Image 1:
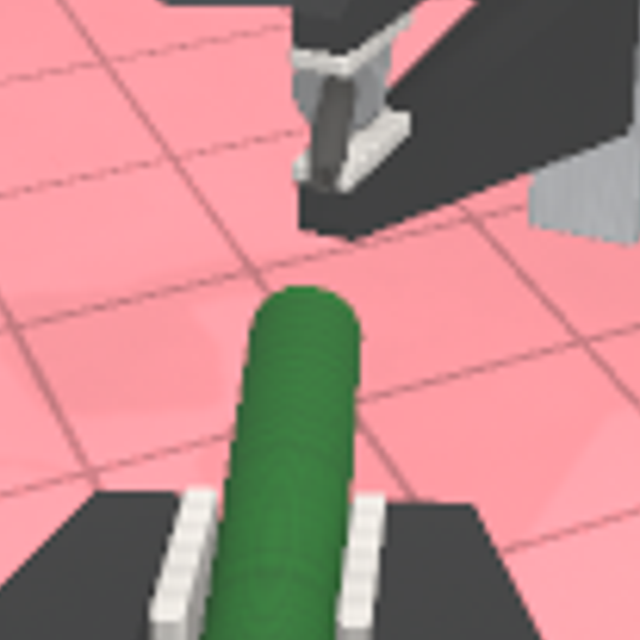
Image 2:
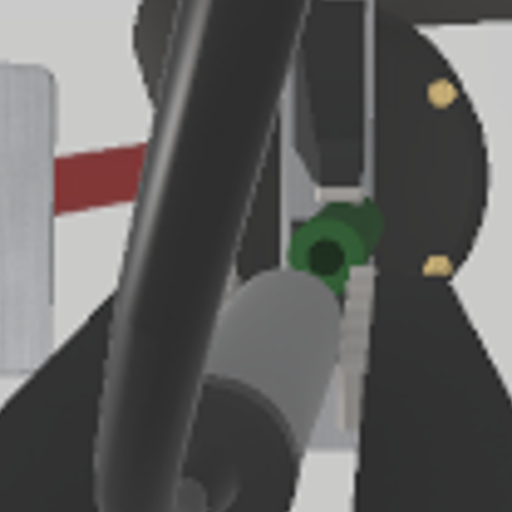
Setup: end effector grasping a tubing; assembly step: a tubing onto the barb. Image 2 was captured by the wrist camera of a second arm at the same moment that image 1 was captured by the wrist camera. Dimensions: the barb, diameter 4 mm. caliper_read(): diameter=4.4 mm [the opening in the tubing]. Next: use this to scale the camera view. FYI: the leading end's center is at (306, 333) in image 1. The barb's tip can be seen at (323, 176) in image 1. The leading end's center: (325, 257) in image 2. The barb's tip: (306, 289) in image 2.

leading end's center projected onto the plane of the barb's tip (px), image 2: (302, 300)
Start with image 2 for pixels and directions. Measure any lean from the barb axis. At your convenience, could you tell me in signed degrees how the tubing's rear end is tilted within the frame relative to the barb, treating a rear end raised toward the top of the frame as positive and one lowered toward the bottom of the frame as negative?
-2°
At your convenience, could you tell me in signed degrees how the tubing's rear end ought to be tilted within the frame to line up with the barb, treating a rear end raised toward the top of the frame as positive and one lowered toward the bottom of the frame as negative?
+2°
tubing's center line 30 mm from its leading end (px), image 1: (281, 546)
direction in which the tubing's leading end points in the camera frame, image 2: [0.00, 0.13, -0.99]
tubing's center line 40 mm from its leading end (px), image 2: (347, 229)
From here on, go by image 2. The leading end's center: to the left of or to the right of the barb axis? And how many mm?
0 mm
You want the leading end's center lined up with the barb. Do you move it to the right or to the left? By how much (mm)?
0 mm
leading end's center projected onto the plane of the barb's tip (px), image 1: (334, 172)
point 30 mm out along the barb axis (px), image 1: (294, 330)
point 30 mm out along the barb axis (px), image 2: (328, 250)
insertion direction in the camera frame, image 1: [0.02, -0.58, 0.81]
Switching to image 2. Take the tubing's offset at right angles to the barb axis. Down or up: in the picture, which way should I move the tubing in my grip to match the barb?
up
